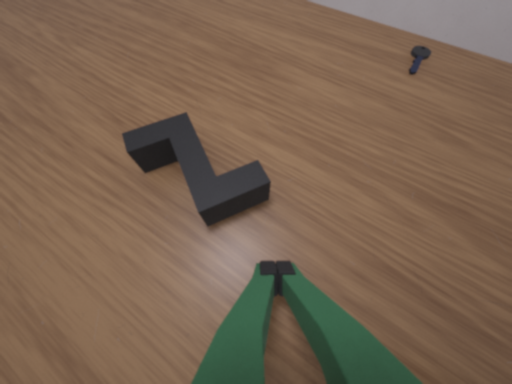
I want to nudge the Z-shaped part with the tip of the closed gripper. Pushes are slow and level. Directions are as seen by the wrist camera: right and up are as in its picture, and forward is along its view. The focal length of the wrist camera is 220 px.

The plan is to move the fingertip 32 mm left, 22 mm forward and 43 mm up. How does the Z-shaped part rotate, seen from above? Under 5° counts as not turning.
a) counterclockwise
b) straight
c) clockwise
b

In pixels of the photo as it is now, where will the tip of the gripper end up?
[224, 193]

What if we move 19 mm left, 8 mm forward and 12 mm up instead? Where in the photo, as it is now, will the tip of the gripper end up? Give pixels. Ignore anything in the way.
[241, 246]

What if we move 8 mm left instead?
[261, 270]
